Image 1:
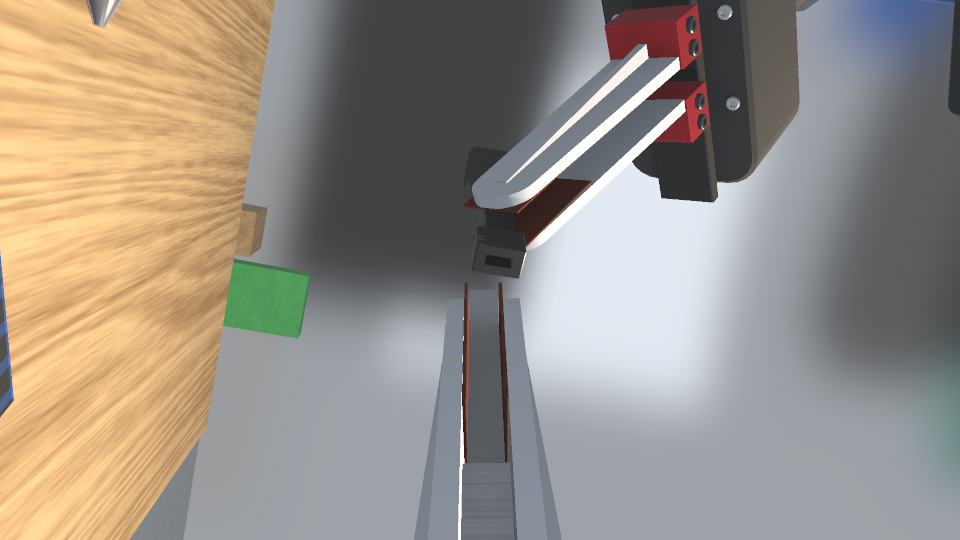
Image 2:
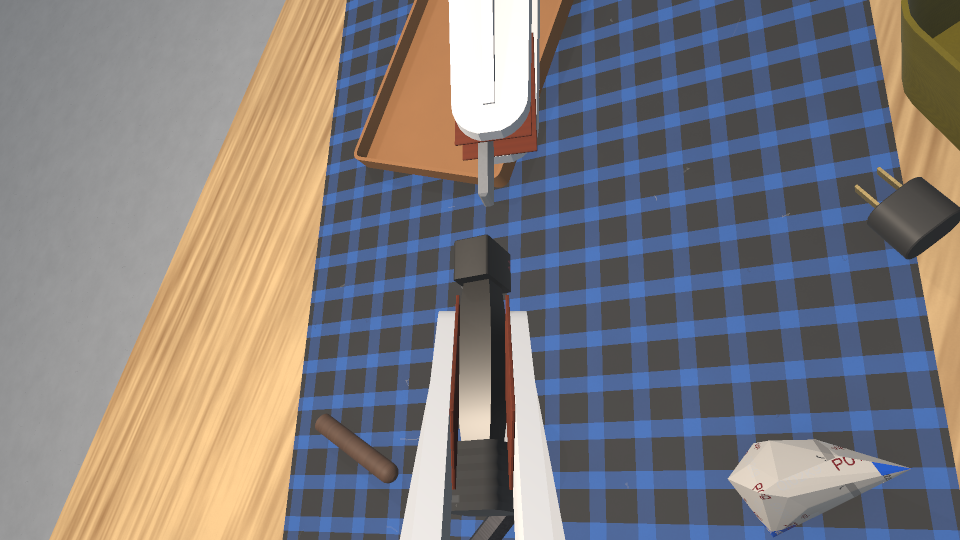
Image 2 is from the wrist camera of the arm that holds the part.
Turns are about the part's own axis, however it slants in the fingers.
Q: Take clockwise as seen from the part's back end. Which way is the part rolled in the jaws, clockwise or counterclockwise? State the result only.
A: counterclockwise

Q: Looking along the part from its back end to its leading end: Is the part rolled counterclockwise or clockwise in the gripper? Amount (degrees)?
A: counterclockwise, 26 degrees

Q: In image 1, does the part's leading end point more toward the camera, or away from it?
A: toward
